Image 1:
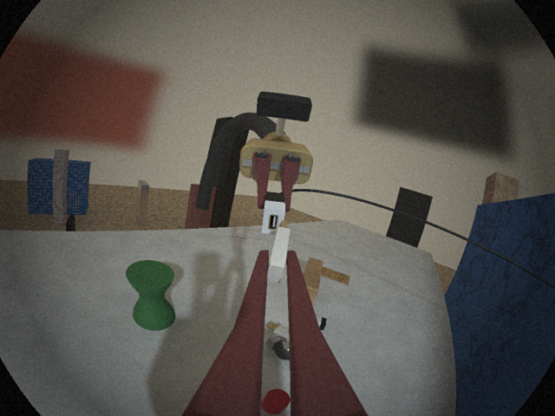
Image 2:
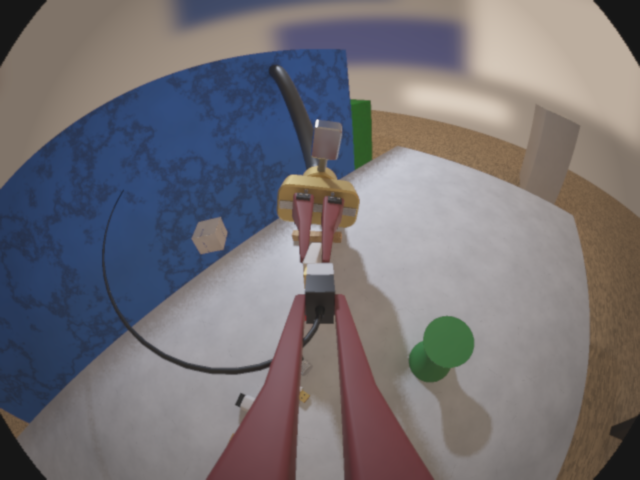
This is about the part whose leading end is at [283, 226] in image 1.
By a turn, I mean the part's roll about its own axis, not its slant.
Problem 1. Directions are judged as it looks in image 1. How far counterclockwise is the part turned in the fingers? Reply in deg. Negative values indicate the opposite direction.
-9.0
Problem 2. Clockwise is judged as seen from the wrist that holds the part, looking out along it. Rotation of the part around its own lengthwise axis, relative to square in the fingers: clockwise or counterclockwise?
Clockwise
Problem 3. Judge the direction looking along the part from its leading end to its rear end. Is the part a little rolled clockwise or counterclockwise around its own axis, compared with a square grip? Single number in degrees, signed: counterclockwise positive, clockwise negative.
9.0
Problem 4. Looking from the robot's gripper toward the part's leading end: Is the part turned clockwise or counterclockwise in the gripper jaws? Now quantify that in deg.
9.0° clockwise
